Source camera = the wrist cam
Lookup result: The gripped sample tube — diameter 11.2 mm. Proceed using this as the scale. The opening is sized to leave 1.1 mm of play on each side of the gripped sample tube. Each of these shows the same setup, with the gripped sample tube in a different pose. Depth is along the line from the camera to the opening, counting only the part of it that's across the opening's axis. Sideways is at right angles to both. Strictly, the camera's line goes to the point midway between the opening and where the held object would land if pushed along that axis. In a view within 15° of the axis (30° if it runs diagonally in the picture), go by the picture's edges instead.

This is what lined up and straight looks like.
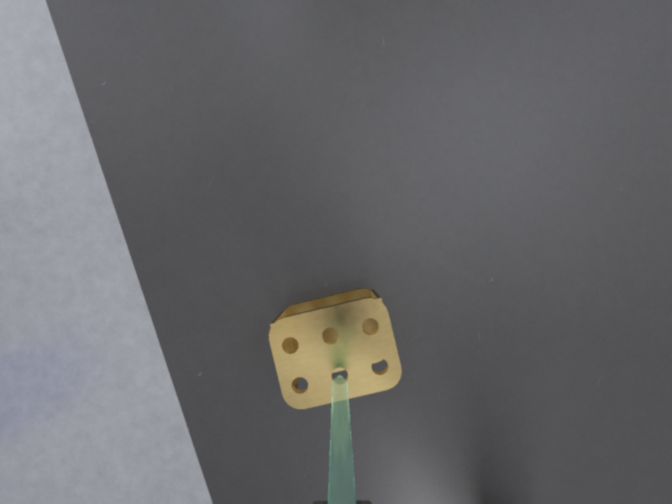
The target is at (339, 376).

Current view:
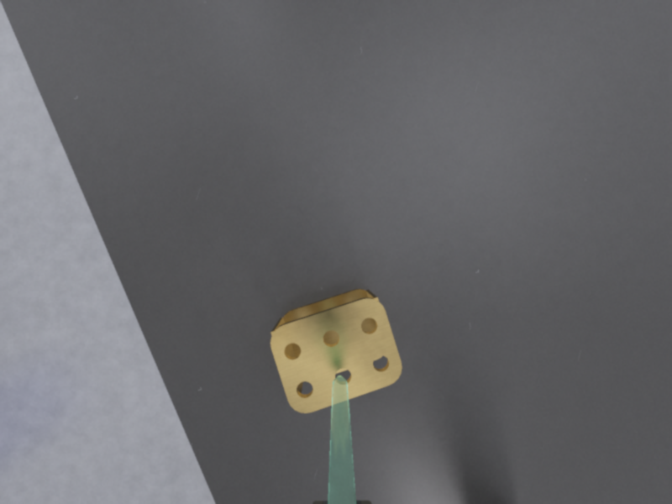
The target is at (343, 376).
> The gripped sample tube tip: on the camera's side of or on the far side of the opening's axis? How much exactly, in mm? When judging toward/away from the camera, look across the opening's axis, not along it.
3 mm to the camera's side
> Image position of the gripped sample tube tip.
(339, 377)
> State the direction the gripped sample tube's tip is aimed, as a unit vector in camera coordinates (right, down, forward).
[0.01, -0.01, 1.00]

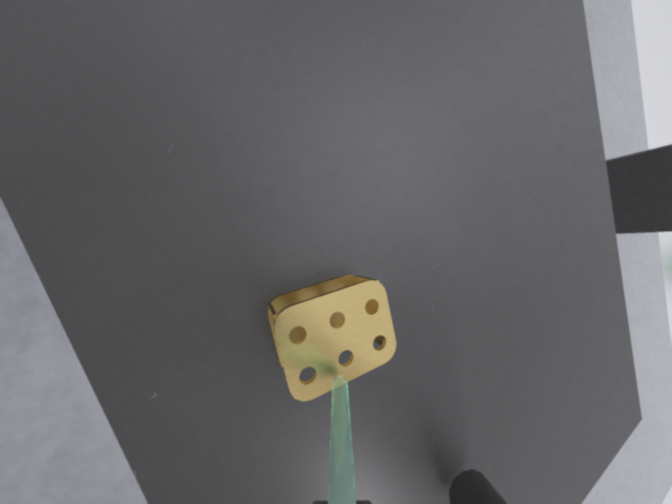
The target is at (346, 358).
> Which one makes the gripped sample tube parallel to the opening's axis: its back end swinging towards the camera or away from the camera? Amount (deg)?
15 degrees away
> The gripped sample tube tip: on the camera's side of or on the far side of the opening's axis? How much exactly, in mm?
6 mm to the far side
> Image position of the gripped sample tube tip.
(339, 377)
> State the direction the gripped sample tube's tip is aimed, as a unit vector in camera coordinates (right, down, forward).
[0.01, -0.01, 1.00]
